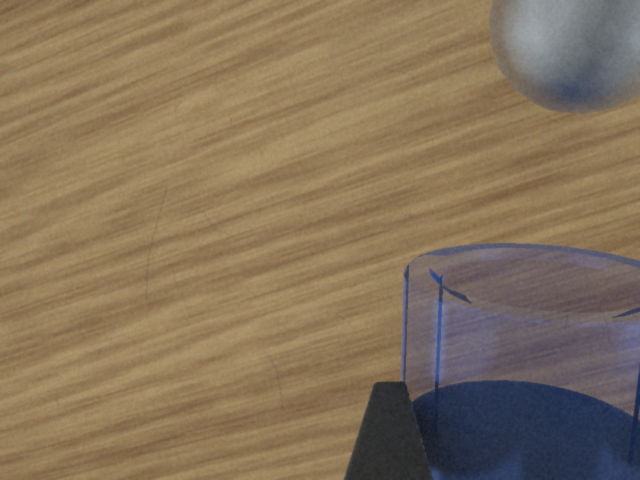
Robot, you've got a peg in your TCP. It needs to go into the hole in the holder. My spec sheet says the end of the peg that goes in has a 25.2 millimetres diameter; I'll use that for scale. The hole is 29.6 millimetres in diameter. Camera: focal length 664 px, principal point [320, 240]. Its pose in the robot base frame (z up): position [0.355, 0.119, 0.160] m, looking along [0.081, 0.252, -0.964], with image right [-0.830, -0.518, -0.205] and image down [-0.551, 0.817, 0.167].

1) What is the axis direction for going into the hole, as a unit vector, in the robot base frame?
[-0.52, 0.85, -0.06]
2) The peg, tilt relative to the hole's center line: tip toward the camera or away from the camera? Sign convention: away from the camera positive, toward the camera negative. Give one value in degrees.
+10
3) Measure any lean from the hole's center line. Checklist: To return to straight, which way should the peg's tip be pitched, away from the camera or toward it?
The tip should be pitched 10° toward the camera.
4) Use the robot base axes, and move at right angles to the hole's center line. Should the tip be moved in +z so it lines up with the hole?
yes
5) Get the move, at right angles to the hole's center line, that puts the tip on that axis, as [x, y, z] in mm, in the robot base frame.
[-0.7, -0.2, 3.2]
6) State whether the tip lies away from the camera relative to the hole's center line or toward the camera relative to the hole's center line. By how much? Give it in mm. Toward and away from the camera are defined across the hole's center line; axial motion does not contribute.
away, 3.1 mm
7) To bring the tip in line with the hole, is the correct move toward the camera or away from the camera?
toward
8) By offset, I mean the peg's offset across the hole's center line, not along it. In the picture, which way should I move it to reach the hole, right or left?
right
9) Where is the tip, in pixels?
[547, 105]
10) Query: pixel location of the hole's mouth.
[541, 274]
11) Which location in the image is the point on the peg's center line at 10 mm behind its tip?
[577, 36]
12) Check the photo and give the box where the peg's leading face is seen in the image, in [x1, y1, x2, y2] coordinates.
[530, 98, 564, 112]
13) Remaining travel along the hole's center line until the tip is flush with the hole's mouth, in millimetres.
24.4 mm
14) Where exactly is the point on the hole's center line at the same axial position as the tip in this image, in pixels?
[555, 106]
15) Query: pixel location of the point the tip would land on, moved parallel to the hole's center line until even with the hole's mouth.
[534, 268]
